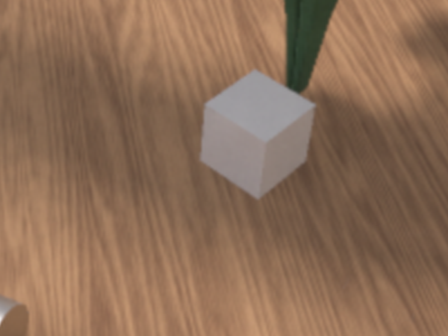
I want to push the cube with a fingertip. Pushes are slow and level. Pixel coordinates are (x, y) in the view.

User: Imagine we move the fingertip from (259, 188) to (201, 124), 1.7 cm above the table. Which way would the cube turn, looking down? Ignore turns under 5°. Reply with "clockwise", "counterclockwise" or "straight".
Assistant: clockwise
